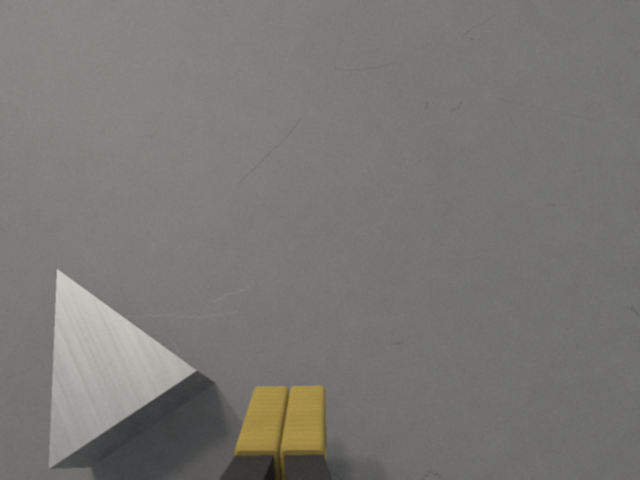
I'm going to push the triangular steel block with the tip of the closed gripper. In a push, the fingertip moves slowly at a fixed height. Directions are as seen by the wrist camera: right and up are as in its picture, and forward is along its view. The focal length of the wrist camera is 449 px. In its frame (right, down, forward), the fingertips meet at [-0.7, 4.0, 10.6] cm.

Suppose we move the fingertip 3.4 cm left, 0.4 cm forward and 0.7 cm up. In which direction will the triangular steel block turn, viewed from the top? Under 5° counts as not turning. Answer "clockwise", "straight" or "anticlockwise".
anticlockwise

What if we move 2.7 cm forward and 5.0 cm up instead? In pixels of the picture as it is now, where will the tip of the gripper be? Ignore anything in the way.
[296, 207]

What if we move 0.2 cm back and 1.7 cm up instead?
[289, 340]

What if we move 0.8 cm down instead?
[290, 442]
